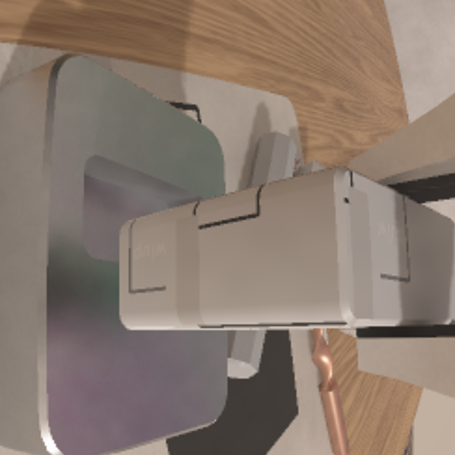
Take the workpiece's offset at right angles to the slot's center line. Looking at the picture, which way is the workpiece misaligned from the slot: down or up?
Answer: Down
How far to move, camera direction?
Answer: 6.7 mm away from the camera.
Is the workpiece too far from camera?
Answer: No
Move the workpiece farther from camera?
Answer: Yes
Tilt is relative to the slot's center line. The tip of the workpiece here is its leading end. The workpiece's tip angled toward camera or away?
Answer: away
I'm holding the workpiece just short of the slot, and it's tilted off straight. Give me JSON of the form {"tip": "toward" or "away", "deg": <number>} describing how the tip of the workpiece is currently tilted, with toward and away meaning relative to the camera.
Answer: {"tip": "away", "deg": 15}
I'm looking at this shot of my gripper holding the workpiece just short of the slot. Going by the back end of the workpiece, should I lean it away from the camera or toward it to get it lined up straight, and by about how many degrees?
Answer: Away from the camera, 15°
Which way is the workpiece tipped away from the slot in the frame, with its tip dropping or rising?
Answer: dropping
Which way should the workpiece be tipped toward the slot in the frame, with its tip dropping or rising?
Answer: rising
